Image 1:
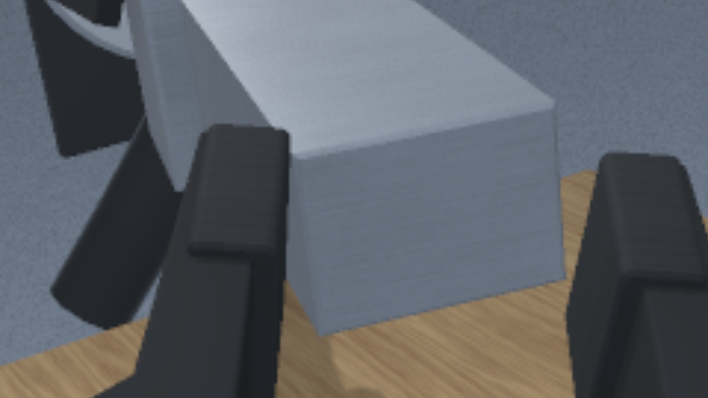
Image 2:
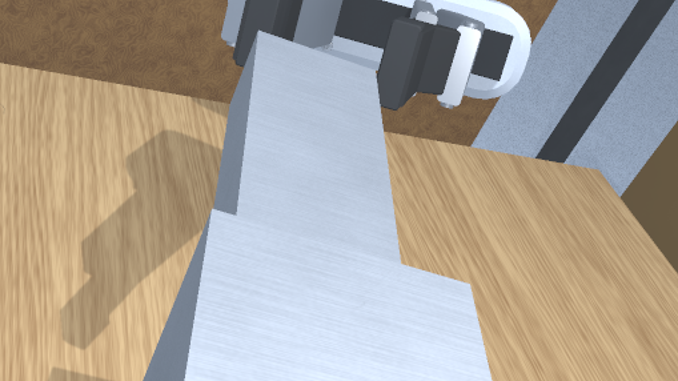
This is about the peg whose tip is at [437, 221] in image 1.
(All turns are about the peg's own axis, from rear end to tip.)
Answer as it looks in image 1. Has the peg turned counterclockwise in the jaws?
yes

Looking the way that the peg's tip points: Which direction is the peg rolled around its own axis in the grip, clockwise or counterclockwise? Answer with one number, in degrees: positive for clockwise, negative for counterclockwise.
20

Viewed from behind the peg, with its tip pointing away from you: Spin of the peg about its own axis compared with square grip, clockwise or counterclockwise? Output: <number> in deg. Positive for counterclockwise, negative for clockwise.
-20

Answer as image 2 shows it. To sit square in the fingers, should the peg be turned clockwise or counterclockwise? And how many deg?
counterclockwise, 20°
